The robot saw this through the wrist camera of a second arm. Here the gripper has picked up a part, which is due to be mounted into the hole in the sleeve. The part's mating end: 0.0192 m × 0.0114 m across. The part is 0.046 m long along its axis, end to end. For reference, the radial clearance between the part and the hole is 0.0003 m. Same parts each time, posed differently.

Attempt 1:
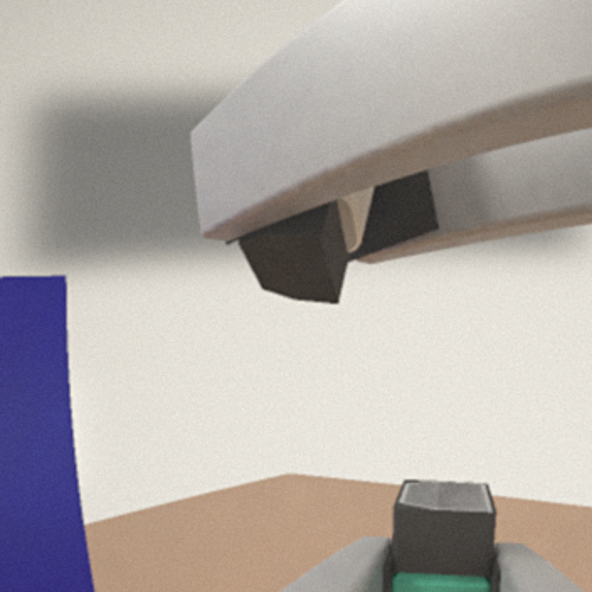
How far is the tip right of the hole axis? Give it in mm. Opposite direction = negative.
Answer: -23.5

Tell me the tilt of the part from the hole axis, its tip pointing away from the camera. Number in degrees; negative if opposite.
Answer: -20

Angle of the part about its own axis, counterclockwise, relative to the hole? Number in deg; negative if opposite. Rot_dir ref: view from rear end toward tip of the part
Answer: 1

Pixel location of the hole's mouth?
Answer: (445, 494)

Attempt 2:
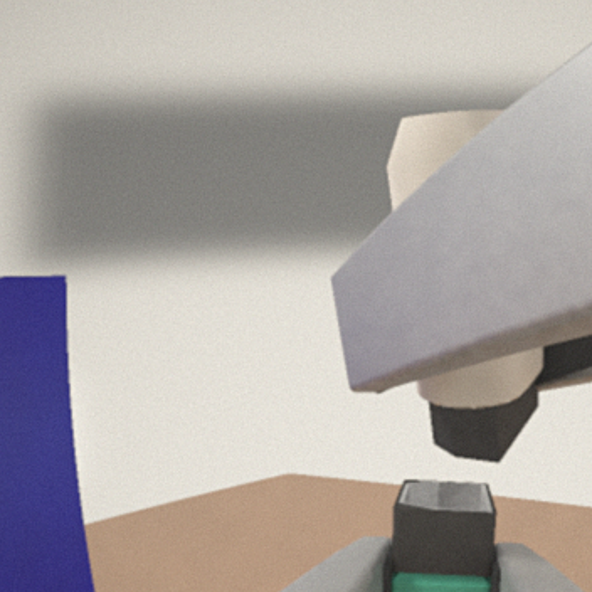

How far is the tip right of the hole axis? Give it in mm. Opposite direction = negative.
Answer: 5.6

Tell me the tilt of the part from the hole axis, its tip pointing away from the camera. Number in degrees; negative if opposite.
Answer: 21

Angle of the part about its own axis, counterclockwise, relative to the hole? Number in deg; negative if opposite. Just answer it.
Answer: -24

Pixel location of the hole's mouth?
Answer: (445, 494)

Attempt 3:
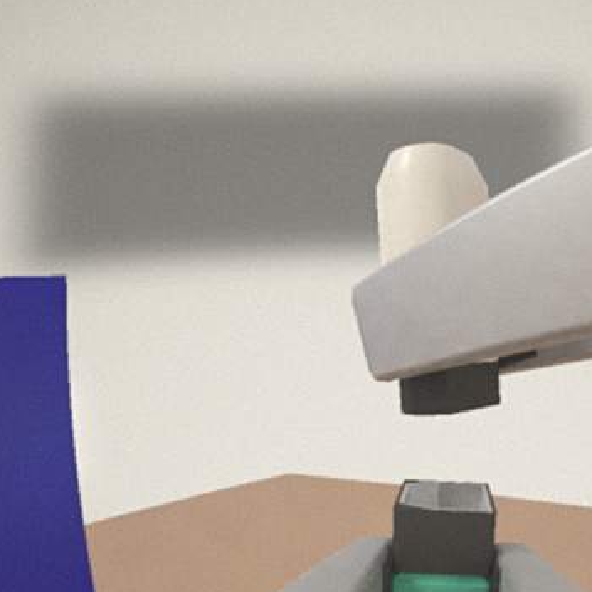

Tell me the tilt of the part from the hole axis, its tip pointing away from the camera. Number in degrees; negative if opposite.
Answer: 0

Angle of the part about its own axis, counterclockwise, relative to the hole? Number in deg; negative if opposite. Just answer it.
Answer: -30

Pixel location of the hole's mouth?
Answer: (445, 494)

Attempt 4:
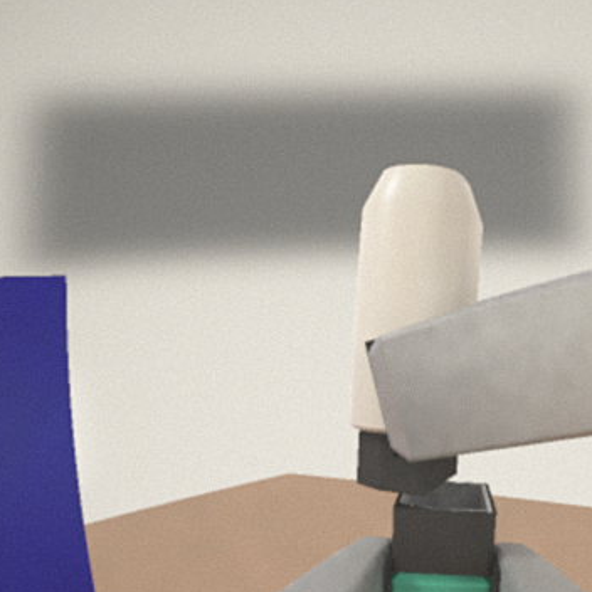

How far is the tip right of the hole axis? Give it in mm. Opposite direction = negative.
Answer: -6.0

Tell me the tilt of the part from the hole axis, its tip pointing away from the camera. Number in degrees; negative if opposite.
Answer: 0

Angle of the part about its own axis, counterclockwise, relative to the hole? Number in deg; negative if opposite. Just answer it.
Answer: -14

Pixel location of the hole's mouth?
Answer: (445, 494)

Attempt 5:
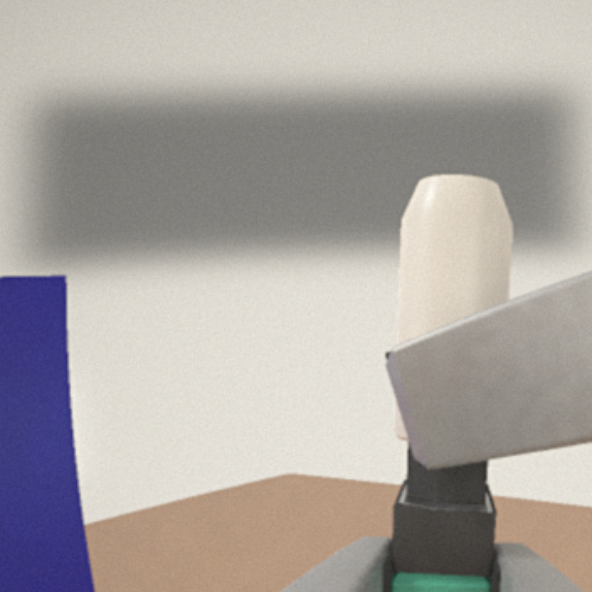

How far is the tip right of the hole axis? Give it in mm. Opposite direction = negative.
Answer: 0.0

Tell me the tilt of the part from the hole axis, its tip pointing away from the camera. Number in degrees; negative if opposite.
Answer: 0

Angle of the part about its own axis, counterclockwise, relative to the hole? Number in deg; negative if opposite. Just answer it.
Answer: 0

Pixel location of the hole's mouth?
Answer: (445, 494)

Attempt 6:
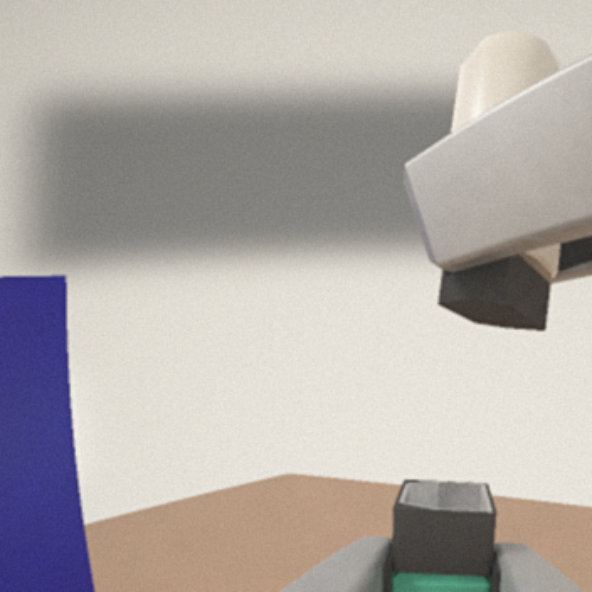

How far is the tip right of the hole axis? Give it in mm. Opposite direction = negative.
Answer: 5.6

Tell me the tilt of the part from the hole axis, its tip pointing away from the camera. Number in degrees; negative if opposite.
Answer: -6

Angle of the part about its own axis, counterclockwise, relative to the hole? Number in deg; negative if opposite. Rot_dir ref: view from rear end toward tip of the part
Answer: -26

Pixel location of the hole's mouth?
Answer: (445, 494)

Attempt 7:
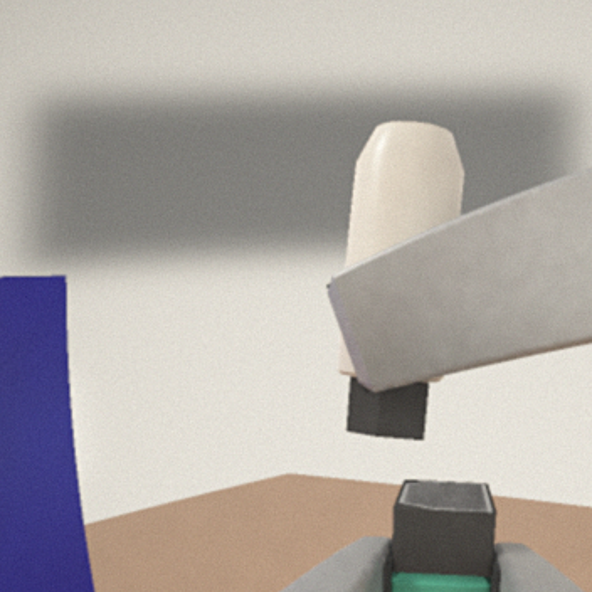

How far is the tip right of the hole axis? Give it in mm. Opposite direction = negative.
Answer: -9.6

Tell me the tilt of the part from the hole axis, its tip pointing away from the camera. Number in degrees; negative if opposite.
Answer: 2

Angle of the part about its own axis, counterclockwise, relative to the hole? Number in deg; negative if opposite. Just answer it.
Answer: 4

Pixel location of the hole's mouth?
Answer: (445, 494)

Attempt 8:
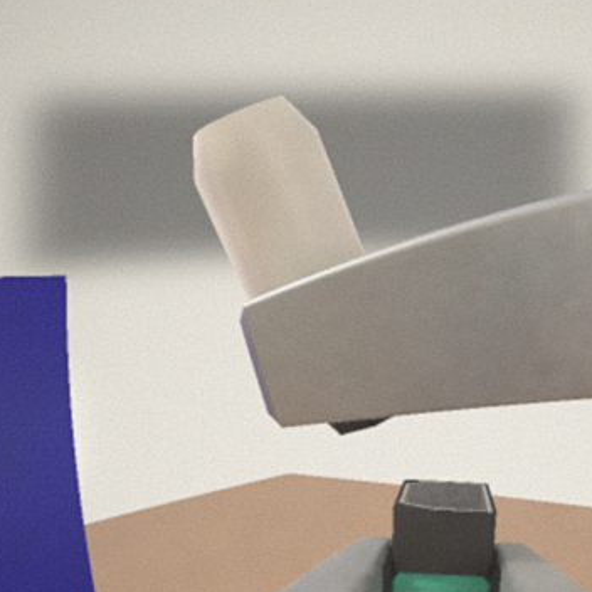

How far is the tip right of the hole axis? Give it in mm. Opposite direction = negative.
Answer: -13.8

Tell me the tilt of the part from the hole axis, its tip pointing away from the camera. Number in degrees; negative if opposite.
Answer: 23

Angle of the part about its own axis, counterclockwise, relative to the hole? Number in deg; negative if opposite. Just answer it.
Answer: 26

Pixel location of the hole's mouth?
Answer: (445, 494)
